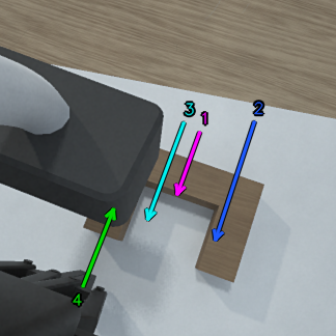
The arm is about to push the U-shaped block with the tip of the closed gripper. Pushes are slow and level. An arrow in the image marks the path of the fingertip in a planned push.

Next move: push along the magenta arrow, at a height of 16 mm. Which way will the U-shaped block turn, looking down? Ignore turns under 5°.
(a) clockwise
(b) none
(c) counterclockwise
b
